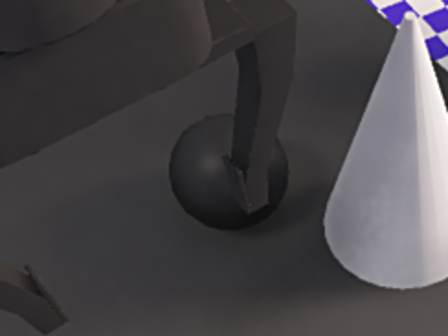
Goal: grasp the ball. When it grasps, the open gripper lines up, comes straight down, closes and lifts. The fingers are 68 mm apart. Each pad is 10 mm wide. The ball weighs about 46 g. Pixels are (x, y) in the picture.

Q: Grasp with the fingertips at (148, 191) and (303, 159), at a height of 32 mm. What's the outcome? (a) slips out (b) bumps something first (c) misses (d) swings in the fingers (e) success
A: e
